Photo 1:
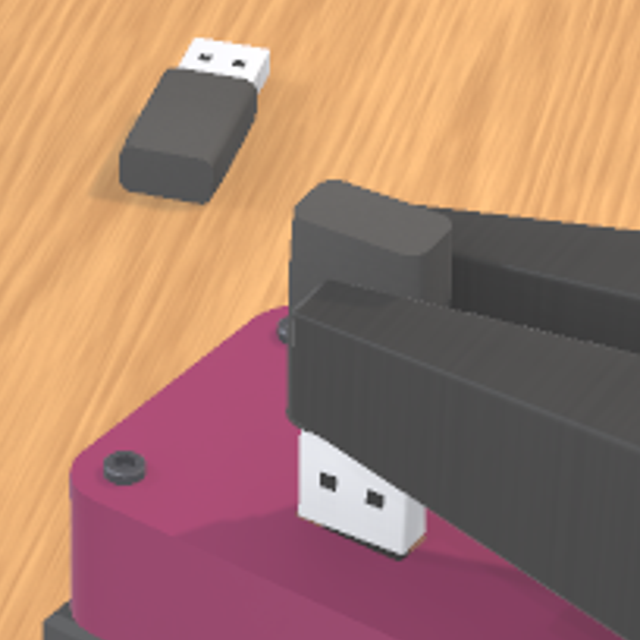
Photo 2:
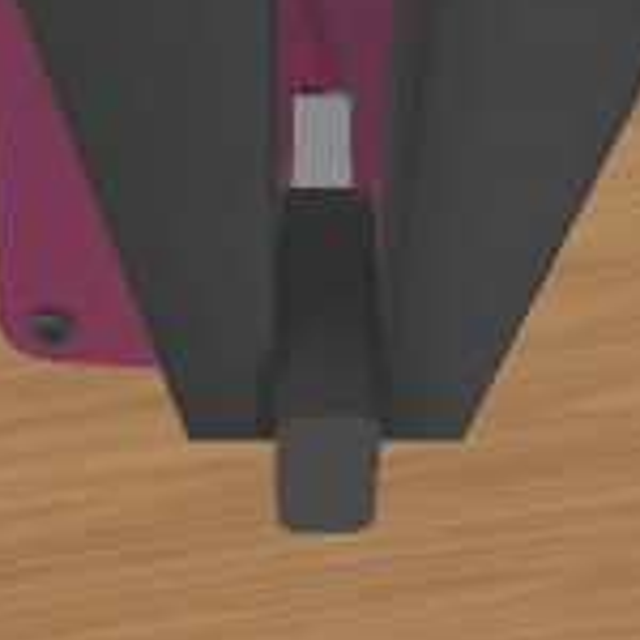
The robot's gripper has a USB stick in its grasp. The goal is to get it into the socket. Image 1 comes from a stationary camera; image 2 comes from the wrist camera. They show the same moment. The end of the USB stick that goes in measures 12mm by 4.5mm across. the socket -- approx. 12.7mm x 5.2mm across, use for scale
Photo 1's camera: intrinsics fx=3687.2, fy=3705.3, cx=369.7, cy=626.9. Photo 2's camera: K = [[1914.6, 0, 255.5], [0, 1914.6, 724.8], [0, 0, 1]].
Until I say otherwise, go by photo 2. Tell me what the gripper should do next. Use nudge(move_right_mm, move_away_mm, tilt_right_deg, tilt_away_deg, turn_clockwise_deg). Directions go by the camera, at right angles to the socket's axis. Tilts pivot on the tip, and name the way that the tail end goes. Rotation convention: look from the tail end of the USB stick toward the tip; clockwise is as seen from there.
nudge(-0.1, 0.1, -1, 0, 4)
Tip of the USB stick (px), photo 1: (361, 524)
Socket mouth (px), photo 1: (360, 525)
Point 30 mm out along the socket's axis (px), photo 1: (374, 269)
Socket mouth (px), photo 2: (318, 148)
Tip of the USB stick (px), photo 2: (319, 149)
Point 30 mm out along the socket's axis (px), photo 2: (317, 414)
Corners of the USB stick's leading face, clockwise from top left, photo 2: (294, 93), (348, 93), (343, 201), (292, 201)
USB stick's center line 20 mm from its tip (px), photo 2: (324, 321)
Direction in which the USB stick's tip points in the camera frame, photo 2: [0.00, -0.85, 0.52]
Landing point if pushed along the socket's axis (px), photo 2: (319, 147)
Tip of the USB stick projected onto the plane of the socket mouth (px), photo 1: (361, 526)
